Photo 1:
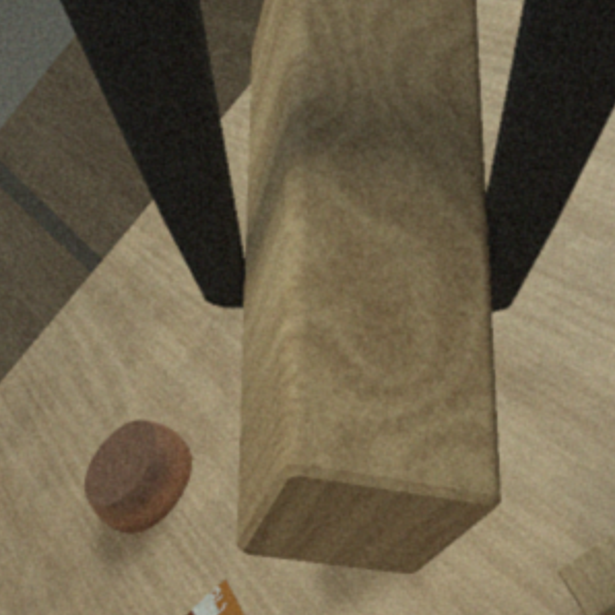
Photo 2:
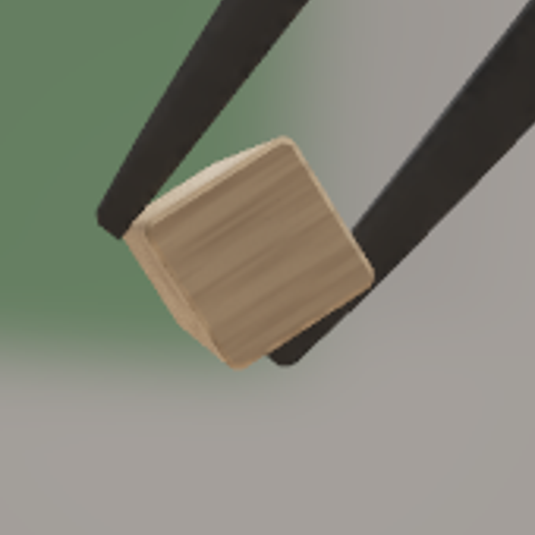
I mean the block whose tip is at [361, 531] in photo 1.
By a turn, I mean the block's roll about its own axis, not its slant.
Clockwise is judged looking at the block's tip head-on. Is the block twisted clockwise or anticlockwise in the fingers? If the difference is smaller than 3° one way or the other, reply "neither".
Clockwise
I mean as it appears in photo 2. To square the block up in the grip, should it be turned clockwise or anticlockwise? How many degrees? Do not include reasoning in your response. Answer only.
Anticlockwise, 19°
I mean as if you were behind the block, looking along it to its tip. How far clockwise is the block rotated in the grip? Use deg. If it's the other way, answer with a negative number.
-19
